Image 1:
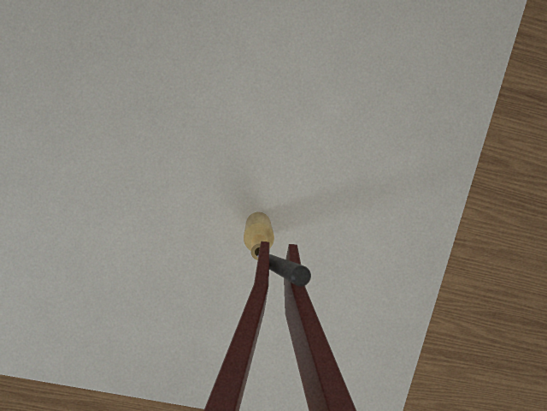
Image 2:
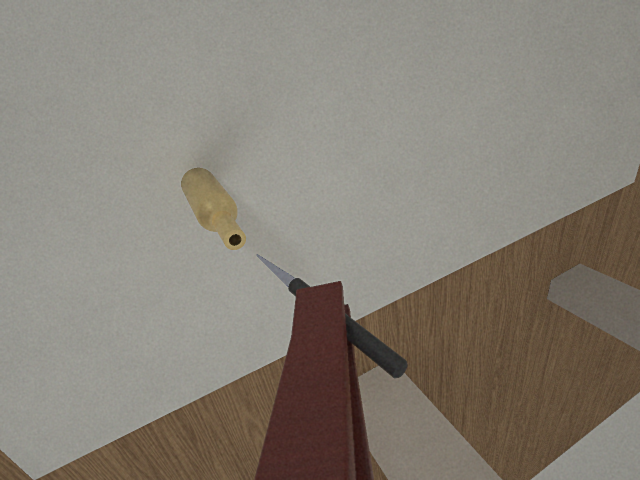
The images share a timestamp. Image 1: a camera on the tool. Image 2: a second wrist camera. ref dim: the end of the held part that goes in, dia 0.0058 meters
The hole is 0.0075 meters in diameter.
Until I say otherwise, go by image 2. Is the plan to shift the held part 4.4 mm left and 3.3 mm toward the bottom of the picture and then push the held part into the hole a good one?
Not yet. Swing the held part's back end 14.2 deg left and 4.4 deg toward the top of the picture, pivoting on its tip. Then make that move, and slide it straight in.
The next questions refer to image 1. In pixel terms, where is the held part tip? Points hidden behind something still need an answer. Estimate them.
(258,256)
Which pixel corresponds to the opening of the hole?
(259,252)
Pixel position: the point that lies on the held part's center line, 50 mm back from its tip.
(274,263)
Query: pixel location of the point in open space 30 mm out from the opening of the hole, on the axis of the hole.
(259,264)
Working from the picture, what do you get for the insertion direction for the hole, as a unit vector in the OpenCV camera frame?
[-0.06, -0.12, 0.99]
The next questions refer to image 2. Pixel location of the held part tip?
(257,255)
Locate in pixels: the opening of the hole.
(235,240)
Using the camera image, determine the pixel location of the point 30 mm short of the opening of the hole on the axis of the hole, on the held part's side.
(250,262)
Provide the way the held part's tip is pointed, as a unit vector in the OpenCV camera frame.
[-0.65, -0.41, 0.64]
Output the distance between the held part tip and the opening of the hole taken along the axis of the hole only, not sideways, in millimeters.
29.2 mm
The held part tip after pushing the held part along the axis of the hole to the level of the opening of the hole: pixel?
(242,233)
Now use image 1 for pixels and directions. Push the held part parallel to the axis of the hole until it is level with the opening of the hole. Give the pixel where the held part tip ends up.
(257,245)
